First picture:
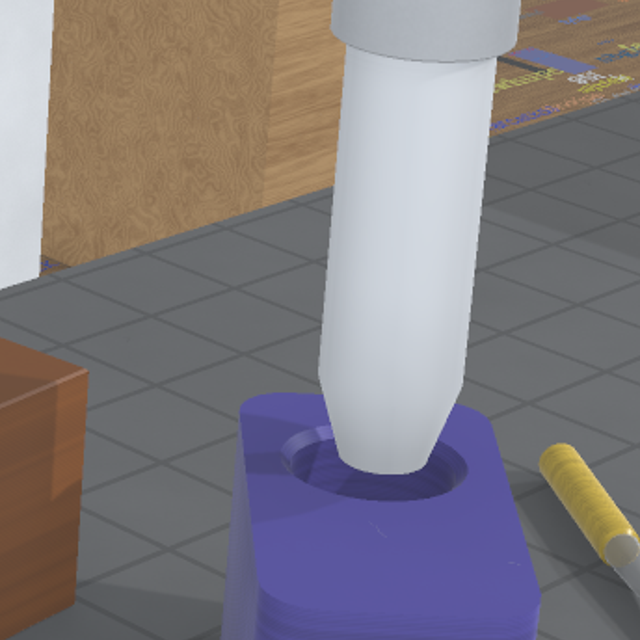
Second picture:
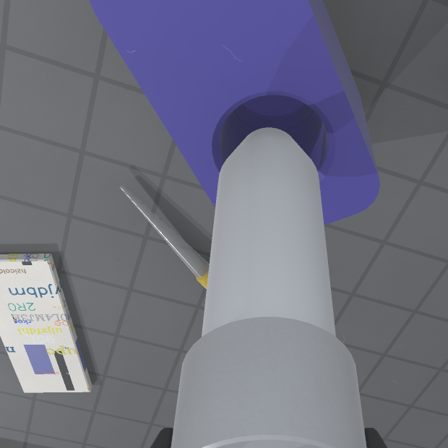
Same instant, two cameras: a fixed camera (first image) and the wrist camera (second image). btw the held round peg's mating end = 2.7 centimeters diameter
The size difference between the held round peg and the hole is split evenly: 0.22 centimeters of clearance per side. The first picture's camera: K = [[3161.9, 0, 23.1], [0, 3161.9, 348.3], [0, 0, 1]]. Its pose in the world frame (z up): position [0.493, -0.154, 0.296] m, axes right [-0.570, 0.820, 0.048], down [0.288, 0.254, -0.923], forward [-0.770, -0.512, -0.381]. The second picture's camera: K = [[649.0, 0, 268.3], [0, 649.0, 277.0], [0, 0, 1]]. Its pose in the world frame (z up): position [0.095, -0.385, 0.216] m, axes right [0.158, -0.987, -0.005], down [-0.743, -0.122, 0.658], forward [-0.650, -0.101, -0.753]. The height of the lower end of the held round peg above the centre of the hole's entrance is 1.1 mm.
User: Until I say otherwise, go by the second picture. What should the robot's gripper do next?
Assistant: It's lined up and straight, so slide it straight in.
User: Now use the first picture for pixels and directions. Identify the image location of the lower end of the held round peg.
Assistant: (382, 456)
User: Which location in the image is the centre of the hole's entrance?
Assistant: (373, 461)
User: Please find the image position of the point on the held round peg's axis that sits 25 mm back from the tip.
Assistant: (394, 333)
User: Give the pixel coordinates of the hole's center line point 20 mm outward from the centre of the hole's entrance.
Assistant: (383, 363)
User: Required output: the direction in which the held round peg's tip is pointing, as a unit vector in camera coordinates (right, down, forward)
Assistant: [-0.04, 0.92, 0.38]
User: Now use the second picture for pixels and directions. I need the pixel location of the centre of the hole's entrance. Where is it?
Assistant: (273, 149)
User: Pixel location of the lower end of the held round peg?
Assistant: (268, 153)
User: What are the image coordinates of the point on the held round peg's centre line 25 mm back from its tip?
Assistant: (268, 203)
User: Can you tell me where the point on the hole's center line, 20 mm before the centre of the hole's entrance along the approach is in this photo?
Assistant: (273, 188)
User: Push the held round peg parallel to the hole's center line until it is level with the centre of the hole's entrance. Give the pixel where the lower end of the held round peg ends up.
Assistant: (268, 151)
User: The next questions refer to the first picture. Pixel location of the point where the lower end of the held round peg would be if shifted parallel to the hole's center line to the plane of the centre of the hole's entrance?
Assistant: (382, 461)
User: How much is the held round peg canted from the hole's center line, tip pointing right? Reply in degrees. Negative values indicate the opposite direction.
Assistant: +0.2
